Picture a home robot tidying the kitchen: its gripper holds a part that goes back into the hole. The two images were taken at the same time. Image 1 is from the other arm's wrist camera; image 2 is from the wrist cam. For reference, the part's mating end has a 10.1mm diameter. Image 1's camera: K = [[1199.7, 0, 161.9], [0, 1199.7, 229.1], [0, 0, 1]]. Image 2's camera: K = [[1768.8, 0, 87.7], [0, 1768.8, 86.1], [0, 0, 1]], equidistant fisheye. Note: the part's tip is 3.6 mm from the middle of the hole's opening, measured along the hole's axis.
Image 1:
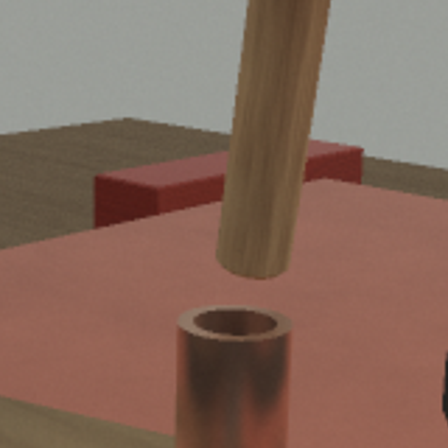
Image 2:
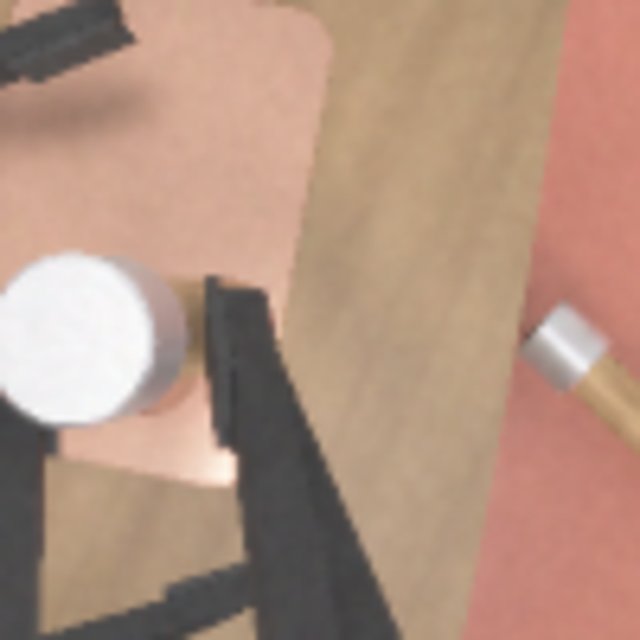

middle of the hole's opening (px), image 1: [235, 321]
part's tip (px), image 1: [251, 265]
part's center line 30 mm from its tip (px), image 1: [282, 50]
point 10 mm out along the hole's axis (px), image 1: [237, 244]
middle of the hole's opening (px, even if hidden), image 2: [115, 337]
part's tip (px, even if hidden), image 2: [231, 323]
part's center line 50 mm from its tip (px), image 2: [121, 336]
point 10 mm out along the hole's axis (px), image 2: [104, 328]
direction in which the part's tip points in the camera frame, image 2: [0.27, 0.11, 0.96]
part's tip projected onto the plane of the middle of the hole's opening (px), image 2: [233, 326]
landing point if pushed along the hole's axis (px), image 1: [250, 290]
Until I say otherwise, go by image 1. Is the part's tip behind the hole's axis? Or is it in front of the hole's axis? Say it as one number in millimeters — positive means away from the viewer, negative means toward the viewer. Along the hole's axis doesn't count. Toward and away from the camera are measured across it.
13.8
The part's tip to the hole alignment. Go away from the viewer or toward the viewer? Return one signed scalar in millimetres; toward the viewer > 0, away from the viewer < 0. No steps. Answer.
13.8
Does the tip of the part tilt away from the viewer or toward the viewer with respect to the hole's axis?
away
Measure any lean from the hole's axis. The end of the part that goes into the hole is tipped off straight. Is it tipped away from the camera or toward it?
away
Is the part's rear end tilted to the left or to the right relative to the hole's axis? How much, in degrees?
right, 5°
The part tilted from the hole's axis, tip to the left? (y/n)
yes
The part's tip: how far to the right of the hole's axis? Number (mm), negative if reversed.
1.9
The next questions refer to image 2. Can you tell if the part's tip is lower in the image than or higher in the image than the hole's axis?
higher
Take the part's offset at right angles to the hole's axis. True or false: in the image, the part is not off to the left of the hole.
True
